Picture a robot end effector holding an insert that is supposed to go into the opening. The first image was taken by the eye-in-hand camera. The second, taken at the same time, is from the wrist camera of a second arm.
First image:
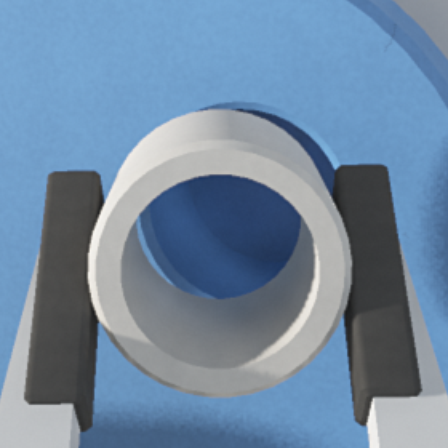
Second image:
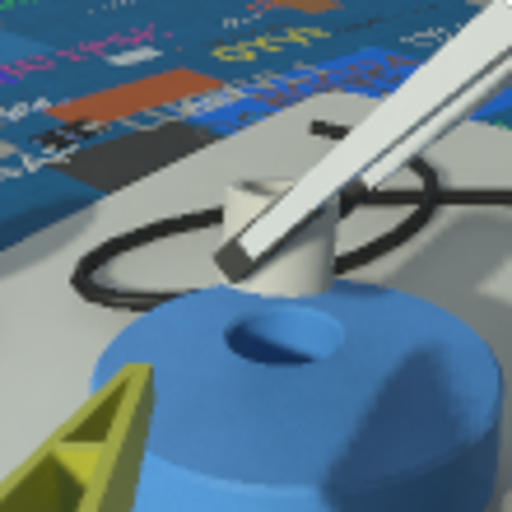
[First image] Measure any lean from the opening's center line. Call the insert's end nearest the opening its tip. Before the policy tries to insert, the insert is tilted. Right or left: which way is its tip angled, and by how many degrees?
Left, 13.7 degrees
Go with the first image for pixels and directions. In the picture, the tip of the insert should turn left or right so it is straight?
right
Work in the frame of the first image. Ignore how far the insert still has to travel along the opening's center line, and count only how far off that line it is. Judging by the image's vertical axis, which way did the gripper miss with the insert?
Up
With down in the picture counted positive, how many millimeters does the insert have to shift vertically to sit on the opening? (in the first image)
2 mm
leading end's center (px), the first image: (218,218)
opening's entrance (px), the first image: (242,209)
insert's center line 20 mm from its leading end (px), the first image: (219,271)
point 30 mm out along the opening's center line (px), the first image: (177,284)
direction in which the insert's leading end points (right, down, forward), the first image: [0.00, -0.08, 1.00]
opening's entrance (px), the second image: (284,334)
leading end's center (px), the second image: (275,281)
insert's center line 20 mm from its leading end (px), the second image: (283,190)
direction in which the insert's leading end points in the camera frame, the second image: [-0.12, 0.94, 0.33]
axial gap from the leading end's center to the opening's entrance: 13 mm
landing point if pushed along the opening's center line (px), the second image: (275,332)
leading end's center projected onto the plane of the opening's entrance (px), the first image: (242,193)
